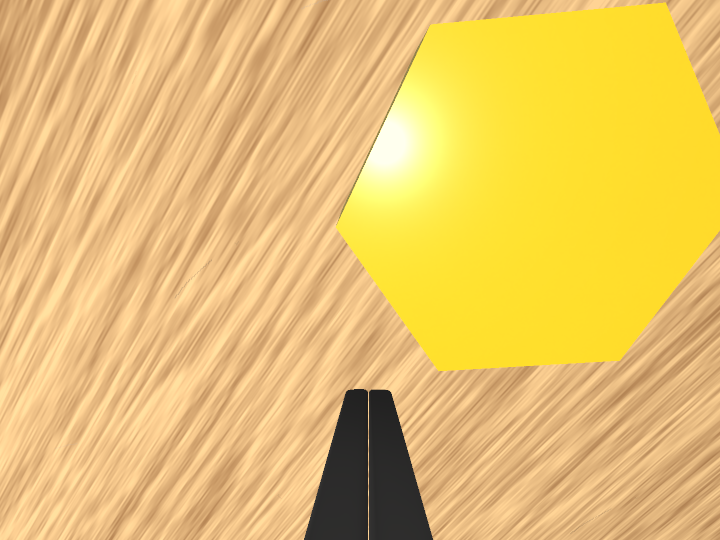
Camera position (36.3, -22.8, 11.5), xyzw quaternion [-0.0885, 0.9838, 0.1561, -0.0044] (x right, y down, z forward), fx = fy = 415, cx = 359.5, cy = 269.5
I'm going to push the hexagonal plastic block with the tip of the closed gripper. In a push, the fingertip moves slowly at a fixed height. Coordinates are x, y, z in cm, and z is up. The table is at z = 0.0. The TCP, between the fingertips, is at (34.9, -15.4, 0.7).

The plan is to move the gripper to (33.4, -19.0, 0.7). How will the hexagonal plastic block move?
It slides along with almost no turn.
